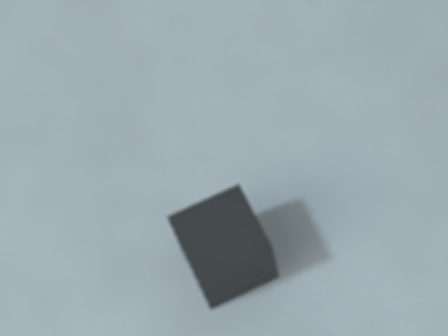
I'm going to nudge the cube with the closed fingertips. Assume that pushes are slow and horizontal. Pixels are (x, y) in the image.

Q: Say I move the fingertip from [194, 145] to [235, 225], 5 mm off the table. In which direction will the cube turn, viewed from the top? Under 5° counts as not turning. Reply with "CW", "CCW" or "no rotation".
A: CW
